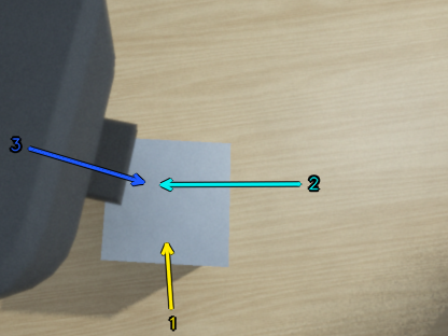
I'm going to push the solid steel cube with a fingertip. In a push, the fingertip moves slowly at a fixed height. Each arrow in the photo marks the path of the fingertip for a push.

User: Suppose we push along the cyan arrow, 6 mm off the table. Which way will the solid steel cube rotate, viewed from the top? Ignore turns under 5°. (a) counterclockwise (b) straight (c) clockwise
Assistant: a
